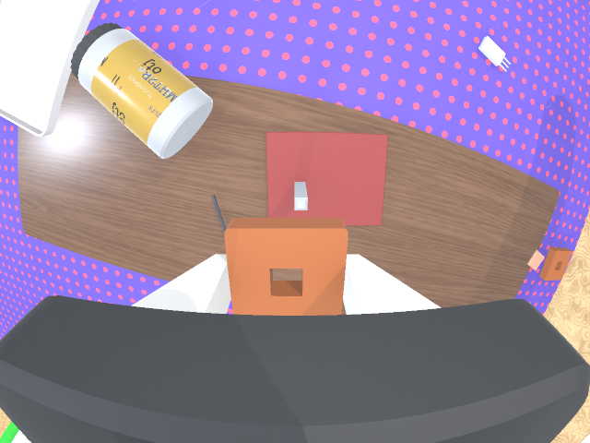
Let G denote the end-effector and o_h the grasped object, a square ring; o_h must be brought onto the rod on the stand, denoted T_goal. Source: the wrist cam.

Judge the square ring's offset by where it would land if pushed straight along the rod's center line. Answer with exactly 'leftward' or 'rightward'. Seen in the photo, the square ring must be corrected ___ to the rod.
rightward

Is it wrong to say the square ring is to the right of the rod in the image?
Yes

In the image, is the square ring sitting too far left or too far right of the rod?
Left
